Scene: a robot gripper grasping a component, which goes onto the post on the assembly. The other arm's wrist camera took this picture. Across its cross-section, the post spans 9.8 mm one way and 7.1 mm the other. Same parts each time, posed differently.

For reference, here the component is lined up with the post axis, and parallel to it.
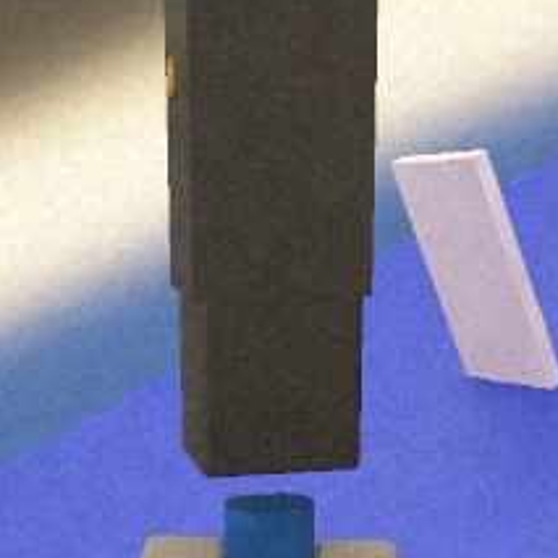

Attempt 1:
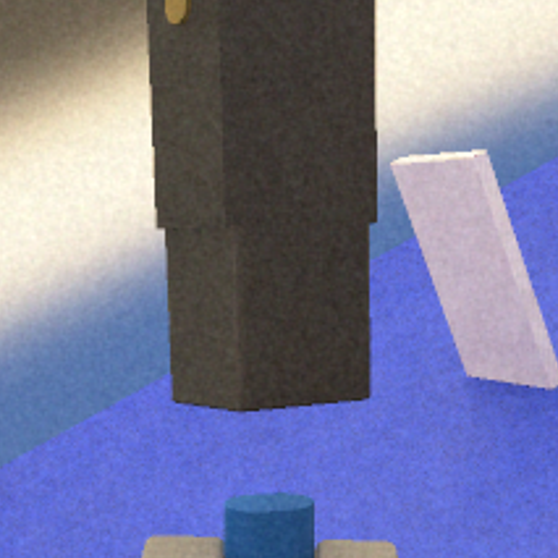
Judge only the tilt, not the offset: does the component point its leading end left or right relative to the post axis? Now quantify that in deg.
1.4° right

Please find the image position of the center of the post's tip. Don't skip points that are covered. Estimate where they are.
(269, 502)

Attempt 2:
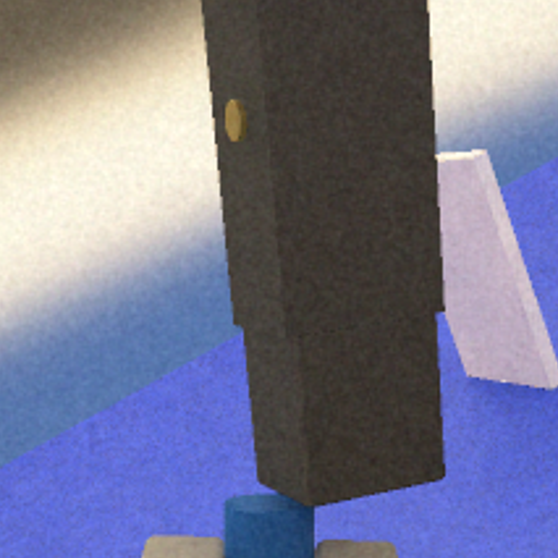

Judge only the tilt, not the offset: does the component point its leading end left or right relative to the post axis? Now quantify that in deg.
5.2° right

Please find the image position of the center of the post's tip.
(269, 502)

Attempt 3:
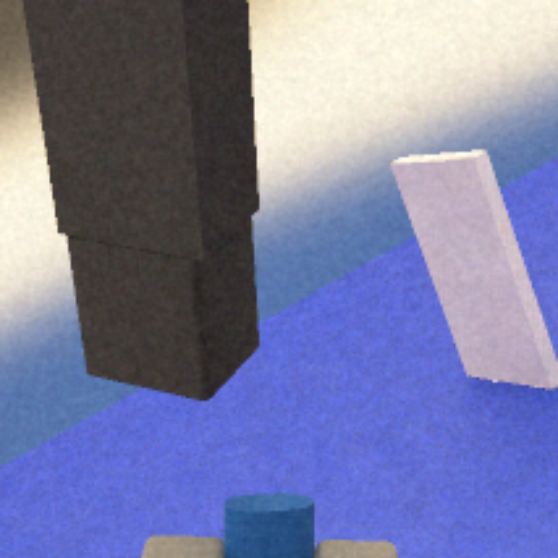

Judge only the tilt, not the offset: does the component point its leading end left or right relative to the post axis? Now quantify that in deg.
3.4° right

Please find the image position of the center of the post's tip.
(269, 502)

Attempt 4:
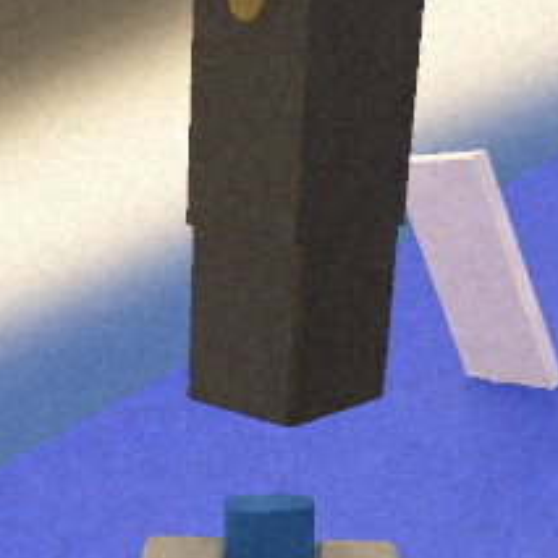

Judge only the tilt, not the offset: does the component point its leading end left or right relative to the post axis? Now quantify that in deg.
3.3° left

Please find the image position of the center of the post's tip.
(269, 502)

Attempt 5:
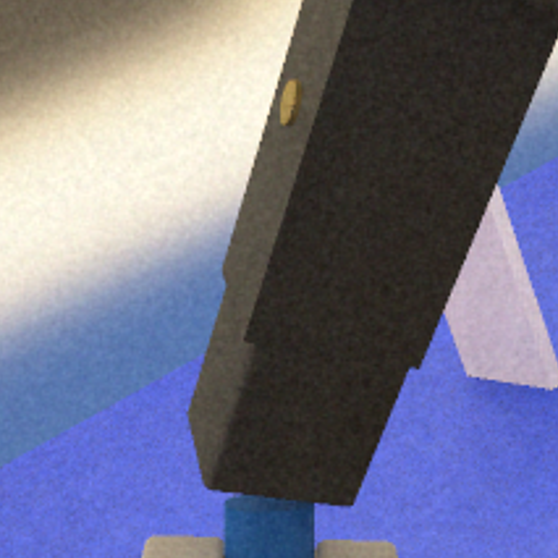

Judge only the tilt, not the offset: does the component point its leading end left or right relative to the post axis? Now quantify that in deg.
16.5° left

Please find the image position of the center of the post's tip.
(269, 502)

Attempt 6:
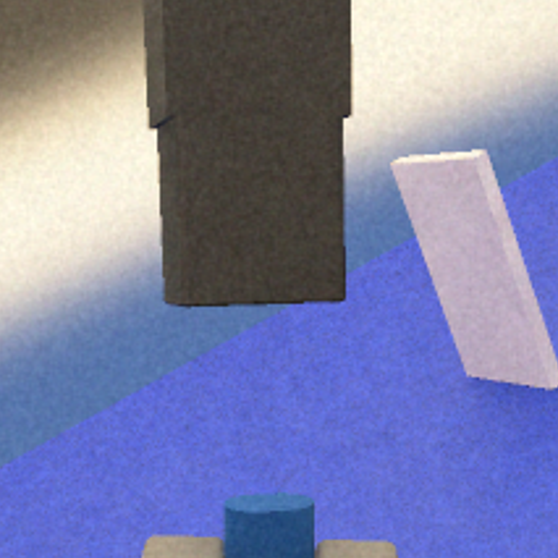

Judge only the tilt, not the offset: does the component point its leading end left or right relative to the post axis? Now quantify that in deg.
1.4° right

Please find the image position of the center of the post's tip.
(269, 502)

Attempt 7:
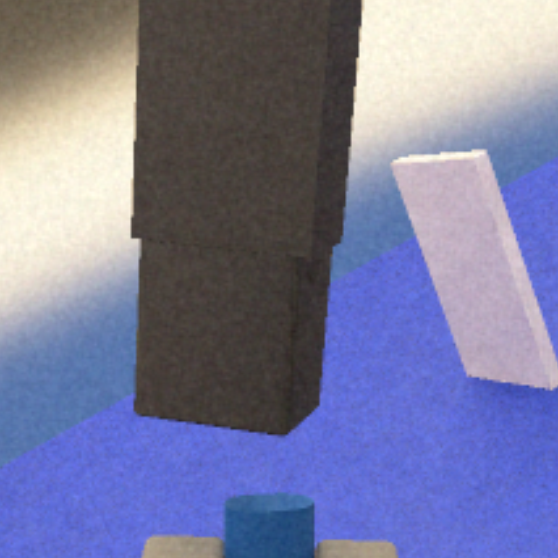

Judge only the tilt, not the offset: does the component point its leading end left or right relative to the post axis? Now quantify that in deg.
4.1° left

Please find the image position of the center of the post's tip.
(269, 502)
